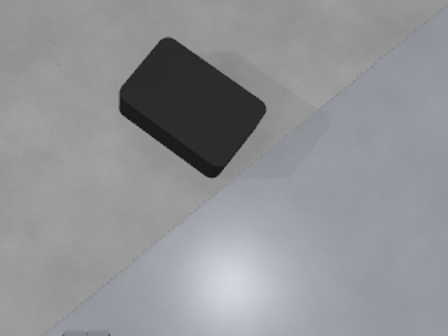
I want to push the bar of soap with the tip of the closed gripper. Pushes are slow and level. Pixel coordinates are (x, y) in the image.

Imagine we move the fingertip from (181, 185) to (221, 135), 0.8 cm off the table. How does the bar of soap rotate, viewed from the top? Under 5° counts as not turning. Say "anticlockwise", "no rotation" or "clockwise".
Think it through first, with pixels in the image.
In the image, it goes mostly up.
The center of mass is at (189, 108).
The push's line passes right of the center of mass.
Pushing up, right of the center of mass, turns it counterclockwise.
Answer: anticlockwise
